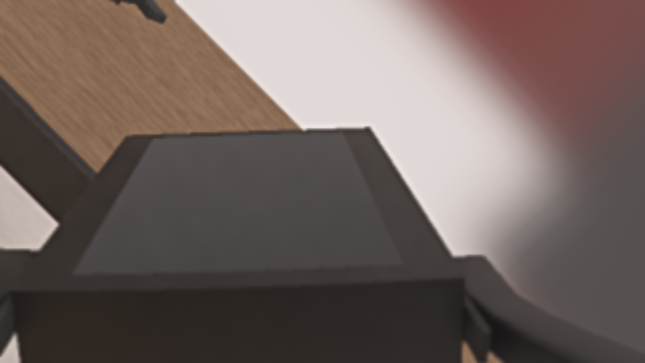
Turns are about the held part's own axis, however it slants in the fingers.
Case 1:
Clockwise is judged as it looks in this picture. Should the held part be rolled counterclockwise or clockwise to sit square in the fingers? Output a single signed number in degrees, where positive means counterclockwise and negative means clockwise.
-3
